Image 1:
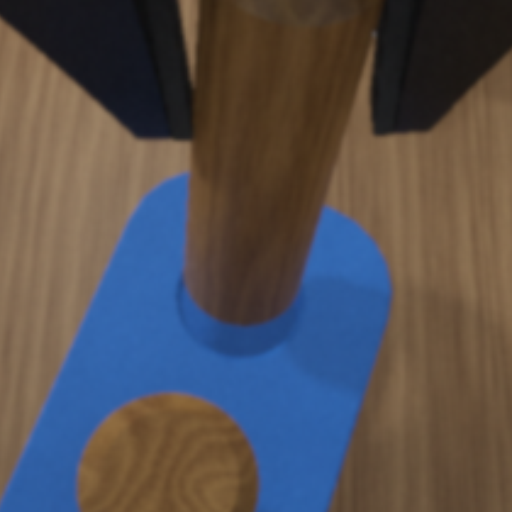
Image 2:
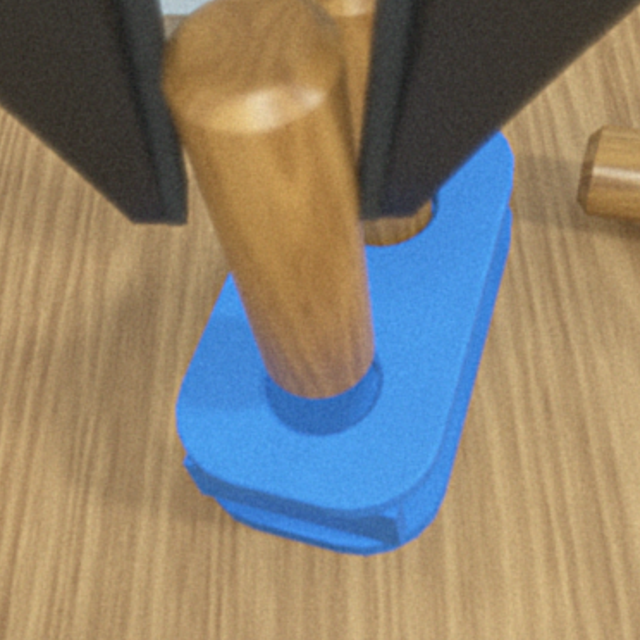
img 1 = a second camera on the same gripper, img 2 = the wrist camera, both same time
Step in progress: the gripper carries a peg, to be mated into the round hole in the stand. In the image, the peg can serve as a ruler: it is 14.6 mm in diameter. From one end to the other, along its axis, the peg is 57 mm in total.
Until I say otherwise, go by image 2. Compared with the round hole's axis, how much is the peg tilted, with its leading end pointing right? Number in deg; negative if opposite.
-1
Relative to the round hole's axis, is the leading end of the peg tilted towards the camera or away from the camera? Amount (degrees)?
7° away
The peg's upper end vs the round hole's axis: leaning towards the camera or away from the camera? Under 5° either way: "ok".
Towards
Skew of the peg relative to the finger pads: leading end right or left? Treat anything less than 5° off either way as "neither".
Right
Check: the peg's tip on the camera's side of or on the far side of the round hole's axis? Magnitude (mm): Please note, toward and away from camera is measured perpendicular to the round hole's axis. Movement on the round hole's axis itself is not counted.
0 mm
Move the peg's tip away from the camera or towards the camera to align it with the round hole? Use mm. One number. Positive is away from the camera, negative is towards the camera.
0
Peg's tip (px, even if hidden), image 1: [241, 278]
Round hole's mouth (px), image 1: [241, 298]
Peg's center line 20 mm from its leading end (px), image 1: [255, 195]
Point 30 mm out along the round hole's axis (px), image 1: [276, 206]
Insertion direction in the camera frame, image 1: [-0.15, 0.38, 0.91]
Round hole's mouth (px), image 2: [320, 379]
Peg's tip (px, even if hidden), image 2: [319, 351]
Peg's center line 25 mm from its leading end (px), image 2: [296, 254]
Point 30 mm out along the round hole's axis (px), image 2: [281, 246]
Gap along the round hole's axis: 7 mm
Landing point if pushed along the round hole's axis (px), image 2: [326, 379]
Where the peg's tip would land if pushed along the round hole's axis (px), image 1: [235, 297]
